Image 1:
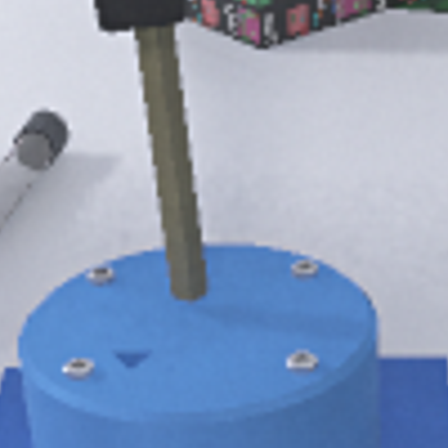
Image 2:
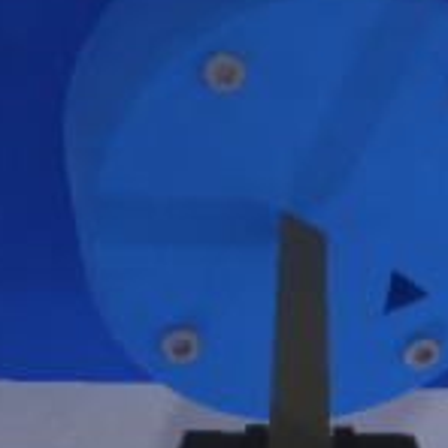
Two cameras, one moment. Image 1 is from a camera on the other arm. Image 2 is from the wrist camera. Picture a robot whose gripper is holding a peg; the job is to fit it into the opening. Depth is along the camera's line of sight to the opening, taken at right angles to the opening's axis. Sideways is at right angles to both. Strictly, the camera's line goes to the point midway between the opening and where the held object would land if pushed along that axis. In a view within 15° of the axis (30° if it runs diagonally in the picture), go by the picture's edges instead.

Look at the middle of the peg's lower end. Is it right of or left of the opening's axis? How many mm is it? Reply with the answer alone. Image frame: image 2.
9.1 mm left
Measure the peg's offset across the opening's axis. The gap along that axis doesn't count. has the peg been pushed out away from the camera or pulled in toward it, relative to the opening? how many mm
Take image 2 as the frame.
pulled in toward the camera, 21.2 mm
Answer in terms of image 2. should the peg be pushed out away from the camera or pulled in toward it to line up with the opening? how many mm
pushed out away from the camera, 21.2 mm
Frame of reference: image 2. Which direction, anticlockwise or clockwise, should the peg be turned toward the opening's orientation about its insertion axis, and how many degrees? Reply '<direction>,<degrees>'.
clockwise,9
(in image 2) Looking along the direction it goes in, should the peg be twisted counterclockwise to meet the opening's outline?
No.
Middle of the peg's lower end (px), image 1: (191,298)
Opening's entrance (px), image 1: (132,358)
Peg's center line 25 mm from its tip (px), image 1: (175,178)
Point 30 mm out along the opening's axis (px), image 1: (115,220)
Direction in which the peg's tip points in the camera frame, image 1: [0.11, 0.90, 0.41]
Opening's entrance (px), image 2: (402,293)
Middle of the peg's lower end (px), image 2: (295,231)
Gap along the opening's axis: 2.3 mm
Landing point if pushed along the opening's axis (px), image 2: (292,224)
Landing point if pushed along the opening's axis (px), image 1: (192,308)
